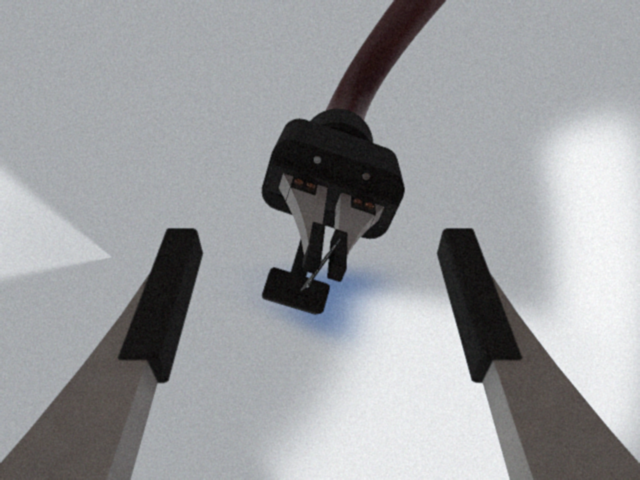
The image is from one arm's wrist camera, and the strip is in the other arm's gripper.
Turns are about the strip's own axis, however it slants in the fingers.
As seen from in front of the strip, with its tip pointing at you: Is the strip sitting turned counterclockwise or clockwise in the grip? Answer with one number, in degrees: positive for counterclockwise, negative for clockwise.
-19
